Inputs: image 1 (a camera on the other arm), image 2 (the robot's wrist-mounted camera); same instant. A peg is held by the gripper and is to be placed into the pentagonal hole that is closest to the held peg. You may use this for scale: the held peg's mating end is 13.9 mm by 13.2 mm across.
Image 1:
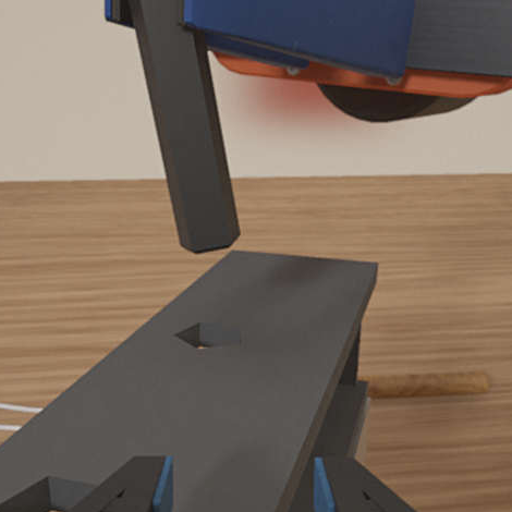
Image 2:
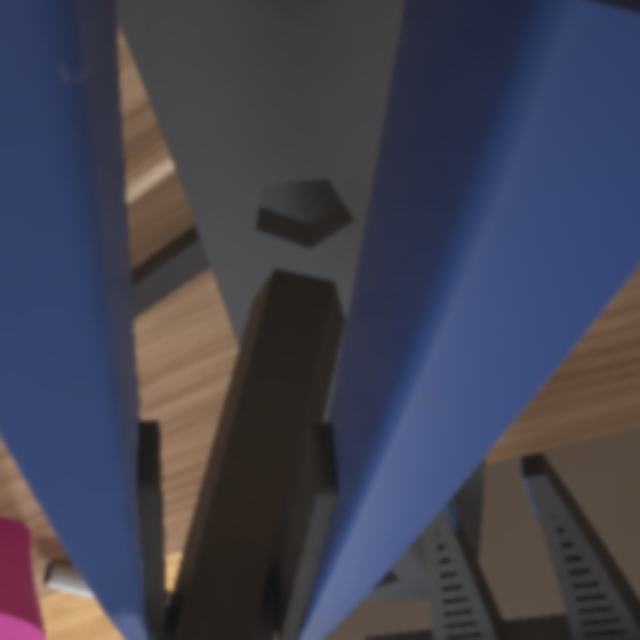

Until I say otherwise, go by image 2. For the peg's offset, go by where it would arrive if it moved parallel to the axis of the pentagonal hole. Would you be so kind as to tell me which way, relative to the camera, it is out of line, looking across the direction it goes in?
Toward the camera
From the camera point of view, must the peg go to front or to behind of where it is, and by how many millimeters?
To behind, 2 mm
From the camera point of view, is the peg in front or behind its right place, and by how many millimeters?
In front, 2 mm
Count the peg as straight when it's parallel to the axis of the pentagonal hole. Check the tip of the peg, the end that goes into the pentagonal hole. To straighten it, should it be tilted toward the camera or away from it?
Away from it
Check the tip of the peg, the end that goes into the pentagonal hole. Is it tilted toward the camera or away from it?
Toward the camera
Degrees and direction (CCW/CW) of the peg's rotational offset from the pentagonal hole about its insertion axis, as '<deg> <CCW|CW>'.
15 CW
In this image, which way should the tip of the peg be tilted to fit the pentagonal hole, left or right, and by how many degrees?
Left, 11 degrees
